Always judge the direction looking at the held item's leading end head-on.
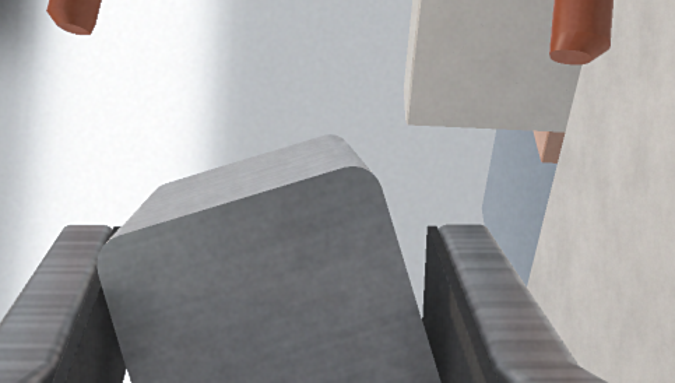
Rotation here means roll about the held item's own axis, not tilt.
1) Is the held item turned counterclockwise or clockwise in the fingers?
clockwise

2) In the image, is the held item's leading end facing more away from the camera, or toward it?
away

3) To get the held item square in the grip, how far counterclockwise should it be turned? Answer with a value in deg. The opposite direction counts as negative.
+17
